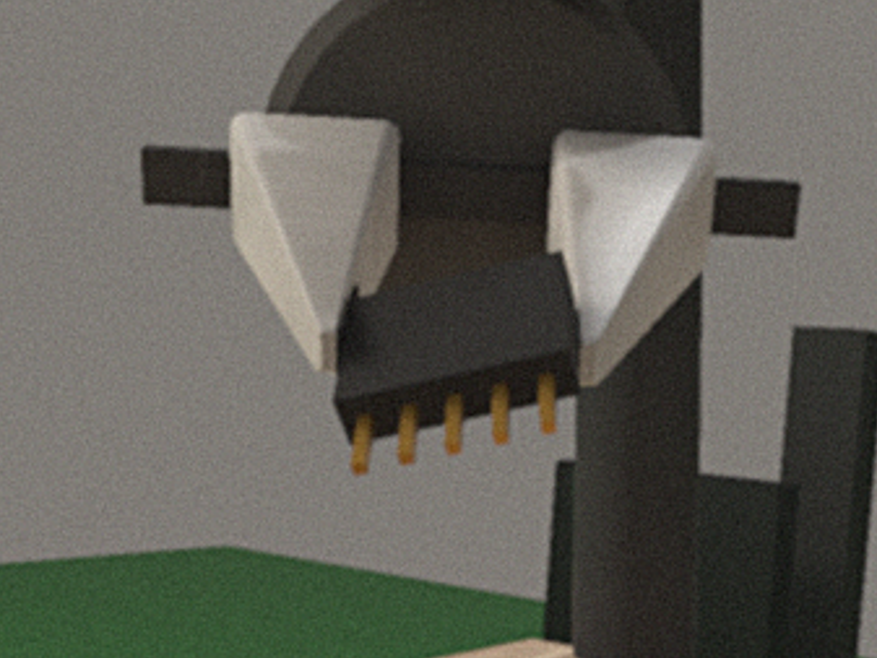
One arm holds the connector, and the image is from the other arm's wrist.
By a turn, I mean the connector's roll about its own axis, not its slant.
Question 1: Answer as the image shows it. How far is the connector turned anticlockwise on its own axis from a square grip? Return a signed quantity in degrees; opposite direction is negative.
18

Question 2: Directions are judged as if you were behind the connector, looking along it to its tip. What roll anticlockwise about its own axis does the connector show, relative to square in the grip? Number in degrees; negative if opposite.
-18

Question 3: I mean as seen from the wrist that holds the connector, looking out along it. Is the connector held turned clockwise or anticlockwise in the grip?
clockwise

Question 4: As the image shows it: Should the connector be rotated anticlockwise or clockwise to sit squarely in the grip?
clockwise
